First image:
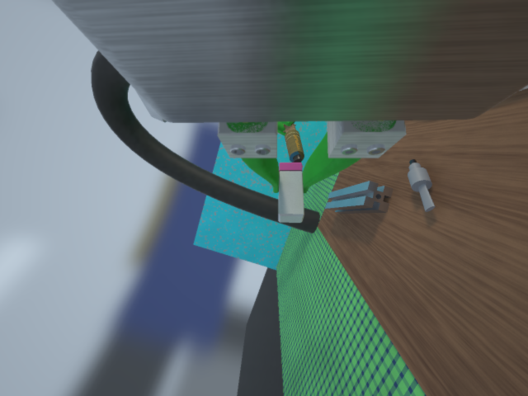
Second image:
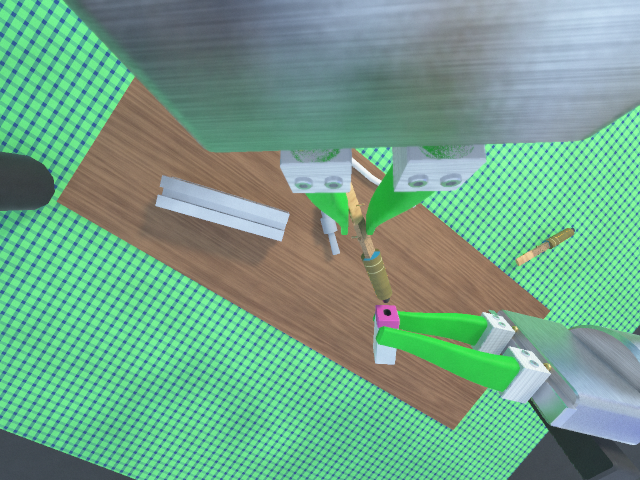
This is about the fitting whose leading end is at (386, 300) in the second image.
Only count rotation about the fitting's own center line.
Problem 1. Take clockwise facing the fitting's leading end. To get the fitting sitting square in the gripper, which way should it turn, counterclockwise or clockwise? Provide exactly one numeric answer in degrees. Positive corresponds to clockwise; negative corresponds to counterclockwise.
+27
